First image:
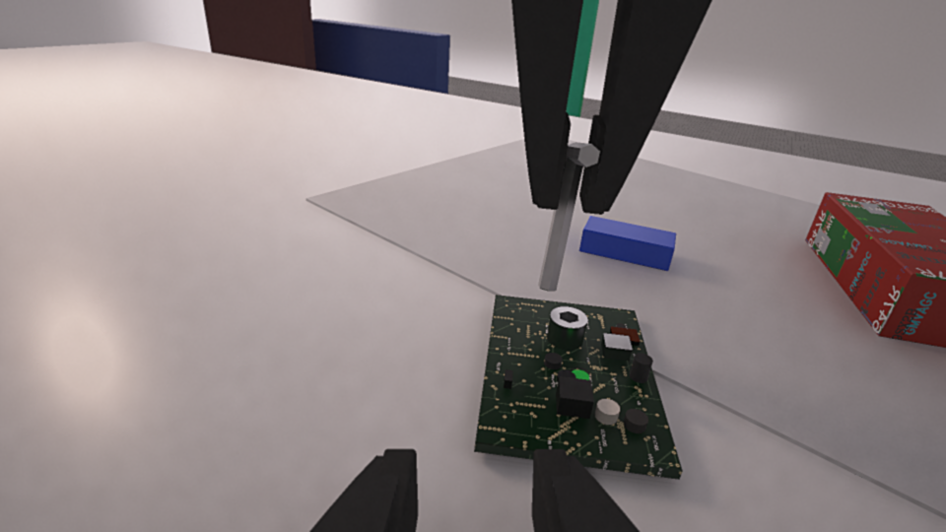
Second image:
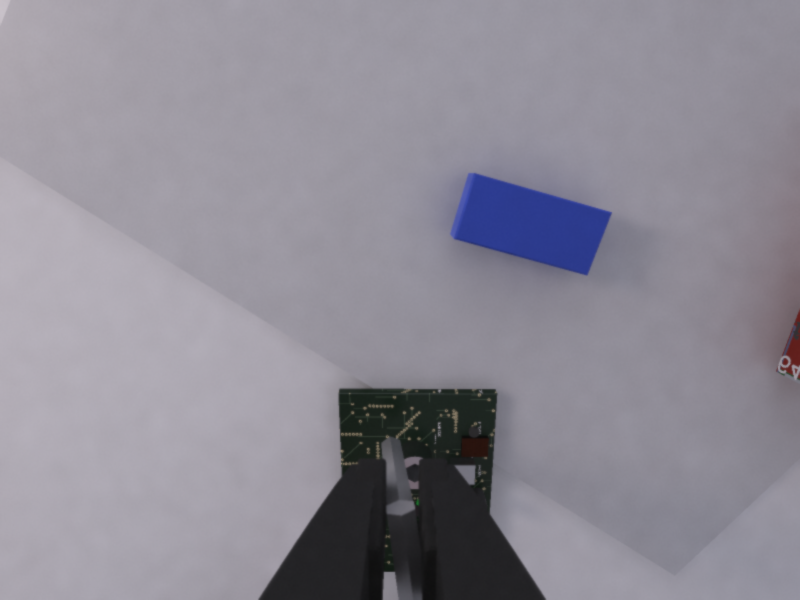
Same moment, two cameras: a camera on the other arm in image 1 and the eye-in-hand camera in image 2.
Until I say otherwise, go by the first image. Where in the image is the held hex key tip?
(546, 288)
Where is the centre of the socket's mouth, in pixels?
(569, 317)
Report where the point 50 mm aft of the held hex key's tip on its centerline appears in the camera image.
(576, 151)
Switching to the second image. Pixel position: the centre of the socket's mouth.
(414, 473)
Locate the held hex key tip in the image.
(391, 446)
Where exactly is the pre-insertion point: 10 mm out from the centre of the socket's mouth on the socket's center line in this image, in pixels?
(415, 492)
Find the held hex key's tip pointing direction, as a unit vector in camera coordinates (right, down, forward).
[-0.07, -0.02, 1.00]
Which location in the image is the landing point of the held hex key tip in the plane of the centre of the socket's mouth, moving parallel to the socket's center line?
(391, 441)
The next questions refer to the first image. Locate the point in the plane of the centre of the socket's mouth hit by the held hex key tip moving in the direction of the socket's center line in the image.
(545, 295)
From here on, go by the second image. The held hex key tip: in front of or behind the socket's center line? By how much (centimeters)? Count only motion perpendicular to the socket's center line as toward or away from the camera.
in front, 1.2 cm
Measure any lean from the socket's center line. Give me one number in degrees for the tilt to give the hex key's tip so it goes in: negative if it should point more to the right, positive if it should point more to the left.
-4°
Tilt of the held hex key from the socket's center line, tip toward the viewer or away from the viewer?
away
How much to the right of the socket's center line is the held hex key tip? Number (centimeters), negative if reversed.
-0.8
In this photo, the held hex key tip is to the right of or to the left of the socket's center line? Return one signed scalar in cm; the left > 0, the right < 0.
0.8
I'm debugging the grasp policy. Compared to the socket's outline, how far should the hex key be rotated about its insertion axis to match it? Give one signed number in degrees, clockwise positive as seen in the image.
7°
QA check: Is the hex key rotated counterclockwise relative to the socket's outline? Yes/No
Yes
